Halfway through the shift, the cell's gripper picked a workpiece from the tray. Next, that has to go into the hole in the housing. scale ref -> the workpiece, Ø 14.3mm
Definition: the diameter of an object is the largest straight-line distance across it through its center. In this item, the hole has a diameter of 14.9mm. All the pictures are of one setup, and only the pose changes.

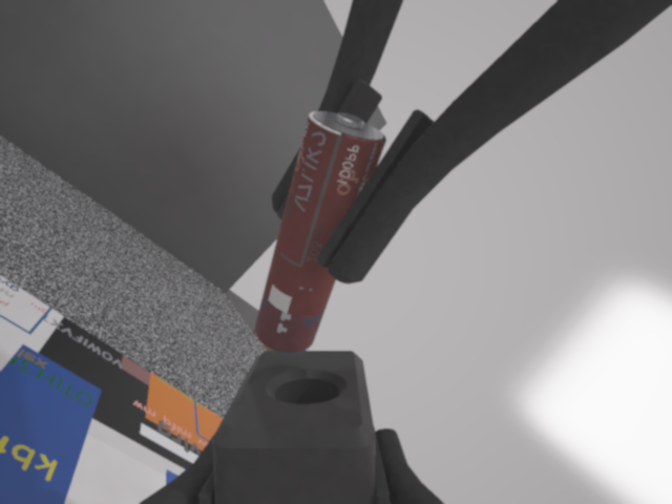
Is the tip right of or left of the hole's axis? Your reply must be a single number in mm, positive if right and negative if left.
-4.9

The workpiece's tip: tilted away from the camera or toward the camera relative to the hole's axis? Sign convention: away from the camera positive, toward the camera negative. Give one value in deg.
+26

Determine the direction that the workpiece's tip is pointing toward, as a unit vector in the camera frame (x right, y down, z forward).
[-0.29, 0.82, 0.50]

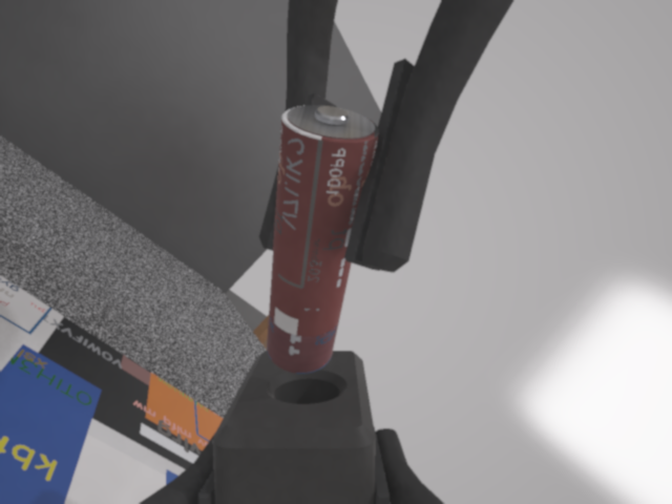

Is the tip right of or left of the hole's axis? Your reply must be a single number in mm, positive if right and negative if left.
-1.4

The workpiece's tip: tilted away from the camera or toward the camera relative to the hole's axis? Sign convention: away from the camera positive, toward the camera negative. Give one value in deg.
+31

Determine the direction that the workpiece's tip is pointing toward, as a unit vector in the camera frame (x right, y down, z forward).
[-0.15, 0.79, 0.60]

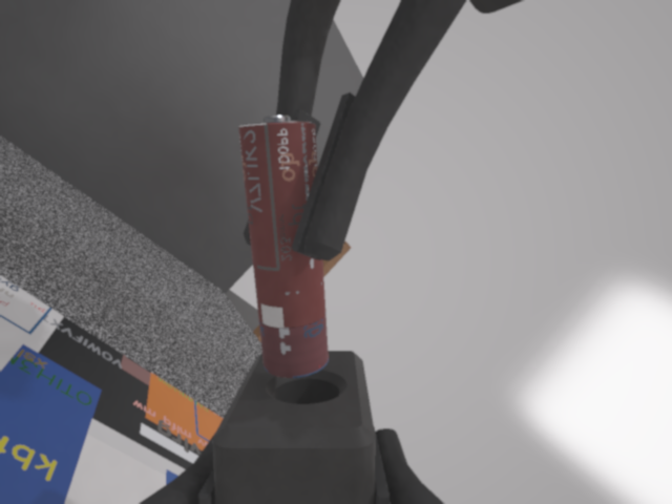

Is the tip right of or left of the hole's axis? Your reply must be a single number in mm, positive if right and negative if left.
-2.3

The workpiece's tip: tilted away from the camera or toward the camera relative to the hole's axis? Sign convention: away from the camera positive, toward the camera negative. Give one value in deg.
+8

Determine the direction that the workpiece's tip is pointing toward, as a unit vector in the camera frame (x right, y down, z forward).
[0.05, 0.96, 0.27]

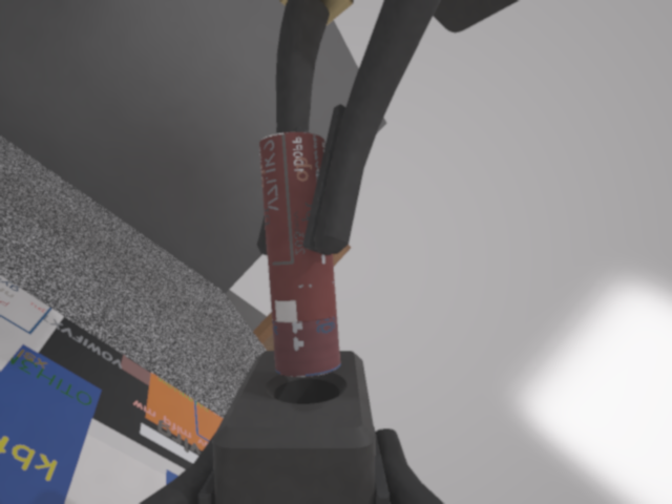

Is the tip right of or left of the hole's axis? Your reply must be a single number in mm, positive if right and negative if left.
+0.4

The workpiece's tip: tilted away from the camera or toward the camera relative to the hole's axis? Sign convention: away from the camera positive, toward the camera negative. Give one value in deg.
-7

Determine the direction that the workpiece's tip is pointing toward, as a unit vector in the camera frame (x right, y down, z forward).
[0.07, 1.00, 0.02]

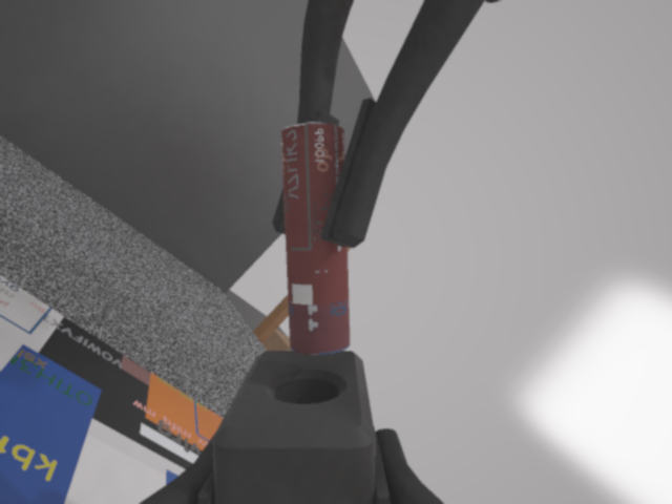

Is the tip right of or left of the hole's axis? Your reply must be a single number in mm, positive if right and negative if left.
+3.2

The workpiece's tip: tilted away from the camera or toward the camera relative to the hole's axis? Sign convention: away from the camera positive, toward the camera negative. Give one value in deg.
-2

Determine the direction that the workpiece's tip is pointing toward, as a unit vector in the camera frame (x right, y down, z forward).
[0.03, 1.00, 0.09]

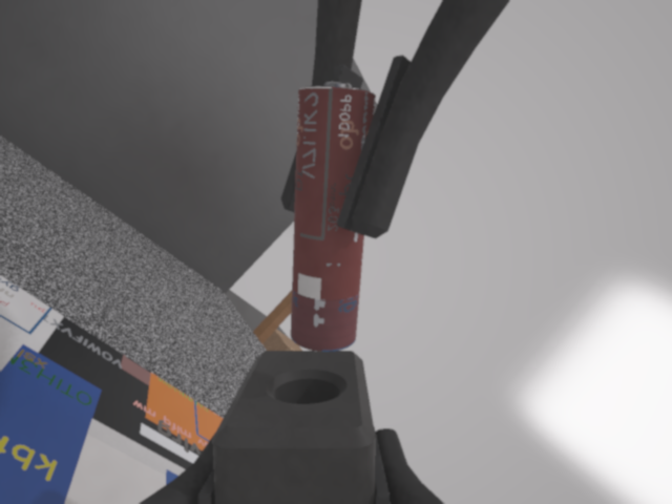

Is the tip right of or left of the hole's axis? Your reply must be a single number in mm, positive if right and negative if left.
+3.7

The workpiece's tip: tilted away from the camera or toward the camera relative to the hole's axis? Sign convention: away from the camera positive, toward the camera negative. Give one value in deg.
+9

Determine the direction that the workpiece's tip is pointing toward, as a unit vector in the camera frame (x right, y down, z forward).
[-0.06, 0.96, 0.27]
